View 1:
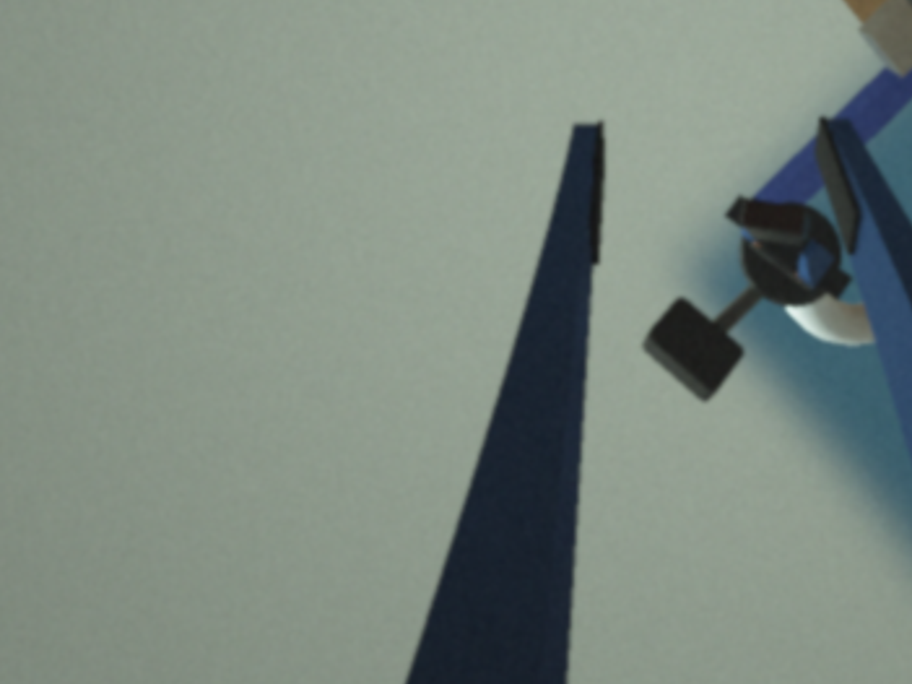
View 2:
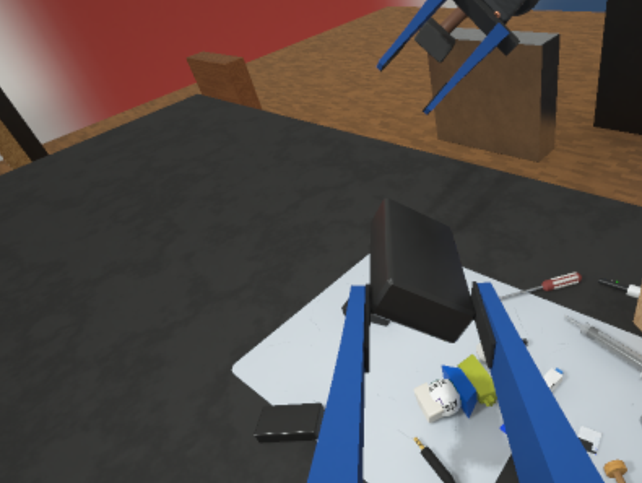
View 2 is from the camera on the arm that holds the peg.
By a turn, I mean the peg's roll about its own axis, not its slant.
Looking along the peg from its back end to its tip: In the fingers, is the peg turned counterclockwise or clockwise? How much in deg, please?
28 degrees clockwise
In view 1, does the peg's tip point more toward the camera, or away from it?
toward
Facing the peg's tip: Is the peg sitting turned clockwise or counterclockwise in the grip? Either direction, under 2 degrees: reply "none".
counterclockwise
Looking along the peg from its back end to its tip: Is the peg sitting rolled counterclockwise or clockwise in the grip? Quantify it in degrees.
28 degrees clockwise
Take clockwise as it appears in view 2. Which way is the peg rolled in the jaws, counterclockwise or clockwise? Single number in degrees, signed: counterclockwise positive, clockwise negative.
-28
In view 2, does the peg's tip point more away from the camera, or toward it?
away
